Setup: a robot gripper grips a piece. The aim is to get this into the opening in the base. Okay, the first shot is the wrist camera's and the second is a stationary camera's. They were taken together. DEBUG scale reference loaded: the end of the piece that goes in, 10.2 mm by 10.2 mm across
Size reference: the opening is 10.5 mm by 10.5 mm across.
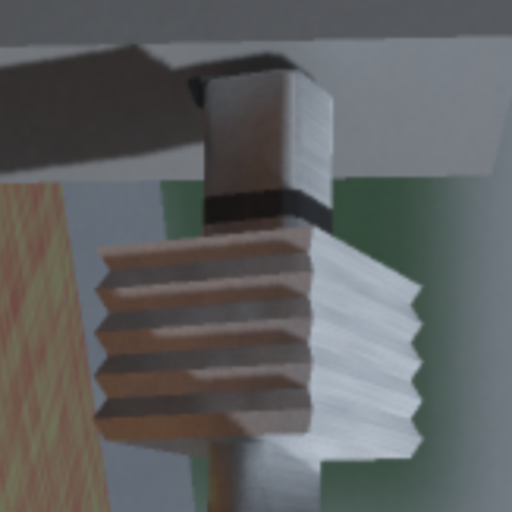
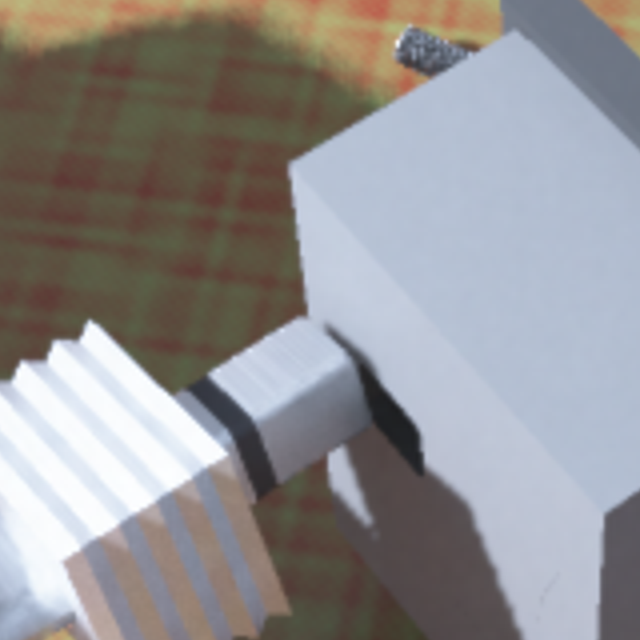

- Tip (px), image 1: (269, 89)
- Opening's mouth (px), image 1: (242, 92)
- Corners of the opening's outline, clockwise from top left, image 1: (184, 76), (289, 74), (296, 108), (197, 110)
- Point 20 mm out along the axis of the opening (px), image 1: (240, 286)
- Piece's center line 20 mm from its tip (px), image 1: (267, 292)
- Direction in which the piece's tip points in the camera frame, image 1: [0.01, -0.99, 0.11]
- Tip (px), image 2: (338, 369)
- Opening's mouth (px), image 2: (392, 420)
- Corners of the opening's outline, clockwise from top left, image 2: (358, 357), (421, 429), (425, 483), (364, 412)
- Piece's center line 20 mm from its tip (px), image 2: (169, 477)
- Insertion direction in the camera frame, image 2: [0.80, -0.49, 0.34]
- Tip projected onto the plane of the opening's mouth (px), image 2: (353, 360)
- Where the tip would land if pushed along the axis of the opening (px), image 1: (269, 70)
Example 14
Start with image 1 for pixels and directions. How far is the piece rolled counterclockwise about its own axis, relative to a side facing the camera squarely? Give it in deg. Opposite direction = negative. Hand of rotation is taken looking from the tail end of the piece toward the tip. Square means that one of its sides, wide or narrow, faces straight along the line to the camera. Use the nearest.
25
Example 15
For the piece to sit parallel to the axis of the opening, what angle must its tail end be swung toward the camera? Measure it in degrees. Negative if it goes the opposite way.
0
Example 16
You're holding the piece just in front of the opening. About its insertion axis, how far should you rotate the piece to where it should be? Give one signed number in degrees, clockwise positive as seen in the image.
+20°
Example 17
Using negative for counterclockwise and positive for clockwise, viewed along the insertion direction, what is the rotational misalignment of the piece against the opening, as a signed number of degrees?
-20°
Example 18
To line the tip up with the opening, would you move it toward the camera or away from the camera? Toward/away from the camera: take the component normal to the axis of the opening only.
Away
